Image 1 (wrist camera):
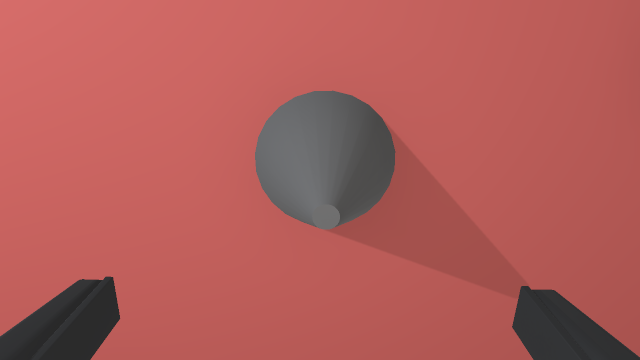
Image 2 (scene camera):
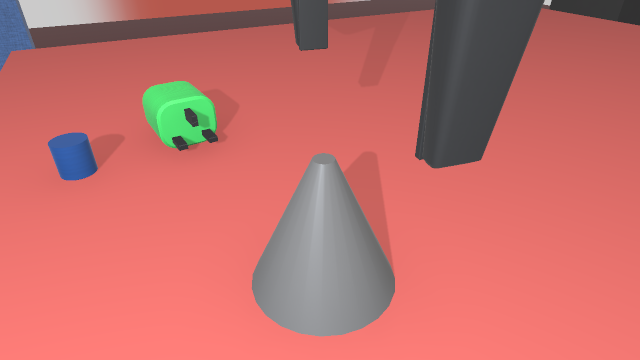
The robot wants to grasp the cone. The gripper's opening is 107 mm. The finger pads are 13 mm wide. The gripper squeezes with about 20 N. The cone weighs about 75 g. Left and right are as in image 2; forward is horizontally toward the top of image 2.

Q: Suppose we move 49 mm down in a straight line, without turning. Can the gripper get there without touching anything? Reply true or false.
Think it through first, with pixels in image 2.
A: Path of the gripper's tip: (357, 86) to (352, 199)
Height above the table: 91 mm to 42 mm
Nothing is in the way.
Answer: true
